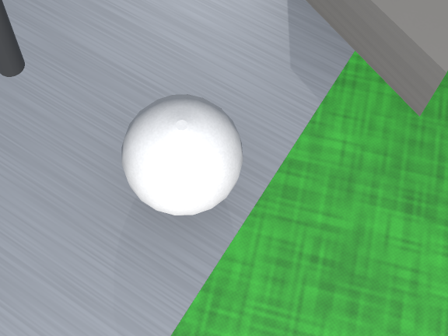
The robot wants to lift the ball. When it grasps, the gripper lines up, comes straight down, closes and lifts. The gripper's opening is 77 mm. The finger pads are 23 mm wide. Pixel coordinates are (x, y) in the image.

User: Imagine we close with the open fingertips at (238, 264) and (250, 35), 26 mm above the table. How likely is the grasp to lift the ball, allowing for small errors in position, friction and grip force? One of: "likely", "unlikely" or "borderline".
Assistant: unlikely
